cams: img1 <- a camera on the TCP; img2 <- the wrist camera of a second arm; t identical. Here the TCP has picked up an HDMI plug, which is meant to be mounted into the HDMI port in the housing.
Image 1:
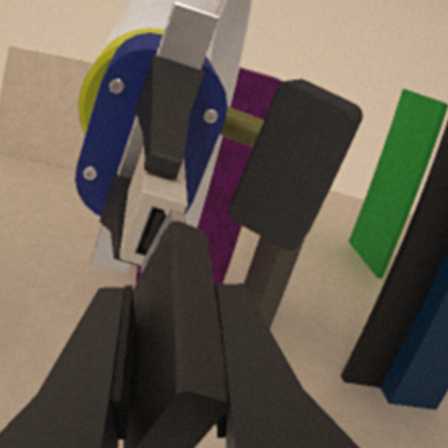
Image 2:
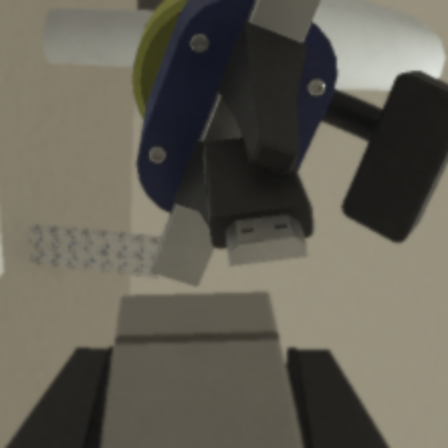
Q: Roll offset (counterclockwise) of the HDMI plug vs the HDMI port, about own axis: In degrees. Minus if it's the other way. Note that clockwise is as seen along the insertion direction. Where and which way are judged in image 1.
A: -7
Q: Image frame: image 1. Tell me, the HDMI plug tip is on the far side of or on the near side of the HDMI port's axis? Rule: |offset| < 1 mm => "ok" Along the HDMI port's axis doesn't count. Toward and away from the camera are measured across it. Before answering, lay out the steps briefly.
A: Image 1: tip at (166, 239), HDMI port at (152, 232)
Image 2: tip at (267, 251), HDMI port at (195, 326)
Let g be the gap along the axis, d the offset away from image 1's camera, and s the offset to the right in image 1
s ≈ 3.1 mm
In image 1 it looks 1.2 mm out along the axis: 0.51 g + 0.86 d - 0.02 s = 1.2
In image 2 it looks 13.1 mm across the axis (right is positive): -0.95 d + 0.31 s = 13.1
Solving: g = 24.0 mm, d = -12.8 mm
Answer: near side
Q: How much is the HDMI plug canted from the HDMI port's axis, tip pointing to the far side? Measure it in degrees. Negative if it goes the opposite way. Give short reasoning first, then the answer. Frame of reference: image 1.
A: If it were straight, the HDMI plug would be seen about 32° from end-on
It's seen about 32° from end-on
Its back end leans 32 - 32 = 0°
Answer: 0
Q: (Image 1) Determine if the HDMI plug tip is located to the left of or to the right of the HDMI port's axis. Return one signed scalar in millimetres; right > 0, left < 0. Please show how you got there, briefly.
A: Tip at (166, 239), HDMI port at (152, 232)
Gap along the axis ≈ 23.7 mm
Pushed straight in, it lands at (166, 187)
Its miss has a component of 12.7 px right
Scale that way ≈ 4.09 px/mm
Offset = 12.7 / 4.09 = 3.1 mm
Answer: +3.1
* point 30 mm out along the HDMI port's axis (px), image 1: (149, 308)
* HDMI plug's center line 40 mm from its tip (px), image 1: (171, 388)
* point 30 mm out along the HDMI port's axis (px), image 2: (192, 232)
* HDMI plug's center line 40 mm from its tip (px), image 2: (247, 165)
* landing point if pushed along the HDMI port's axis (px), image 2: (286, 328)
